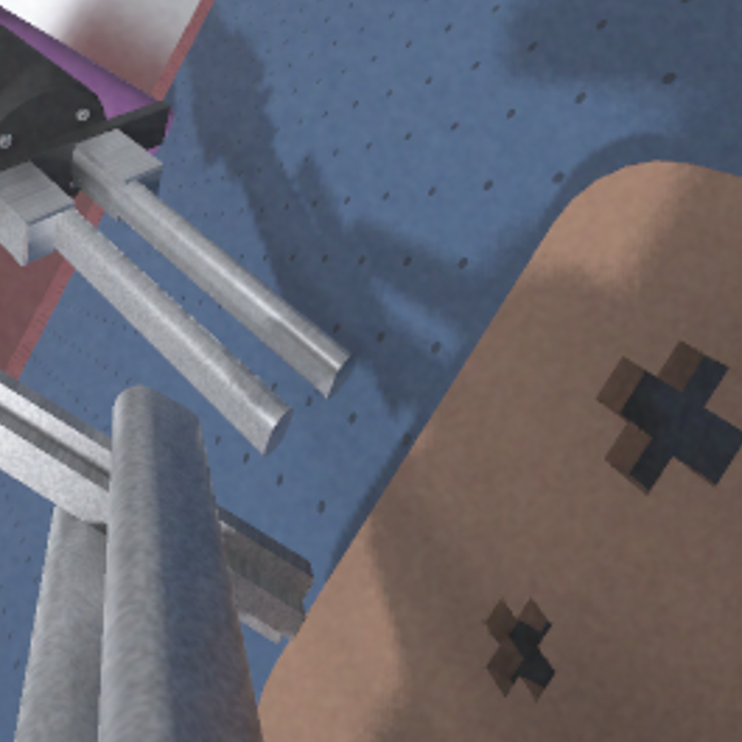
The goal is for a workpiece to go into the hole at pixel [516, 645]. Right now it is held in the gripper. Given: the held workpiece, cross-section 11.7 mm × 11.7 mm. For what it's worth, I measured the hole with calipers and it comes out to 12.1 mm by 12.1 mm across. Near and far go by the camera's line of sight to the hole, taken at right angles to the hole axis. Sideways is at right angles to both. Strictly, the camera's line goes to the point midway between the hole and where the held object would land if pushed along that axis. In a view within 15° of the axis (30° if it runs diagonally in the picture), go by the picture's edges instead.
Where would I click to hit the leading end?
(295,602)

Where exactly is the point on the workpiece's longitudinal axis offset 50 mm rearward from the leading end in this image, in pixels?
(26,434)

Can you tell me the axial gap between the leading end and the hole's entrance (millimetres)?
20.6 mm

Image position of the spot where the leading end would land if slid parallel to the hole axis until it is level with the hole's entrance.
(398,654)

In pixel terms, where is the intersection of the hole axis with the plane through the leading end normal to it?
(400,585)

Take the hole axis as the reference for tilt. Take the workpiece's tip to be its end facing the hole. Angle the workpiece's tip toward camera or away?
away

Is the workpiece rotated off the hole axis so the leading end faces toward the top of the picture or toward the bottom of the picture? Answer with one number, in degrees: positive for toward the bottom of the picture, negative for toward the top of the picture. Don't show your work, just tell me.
5

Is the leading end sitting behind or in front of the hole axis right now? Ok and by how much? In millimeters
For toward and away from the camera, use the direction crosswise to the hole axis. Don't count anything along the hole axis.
Behind, 22.3 mm

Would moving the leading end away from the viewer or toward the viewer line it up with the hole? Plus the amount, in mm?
Toward, 22.3 mm

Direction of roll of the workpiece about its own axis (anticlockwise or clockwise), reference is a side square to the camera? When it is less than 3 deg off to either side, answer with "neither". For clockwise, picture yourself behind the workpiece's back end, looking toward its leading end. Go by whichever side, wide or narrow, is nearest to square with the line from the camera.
Clockwise

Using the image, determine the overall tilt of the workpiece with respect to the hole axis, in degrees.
13 deg
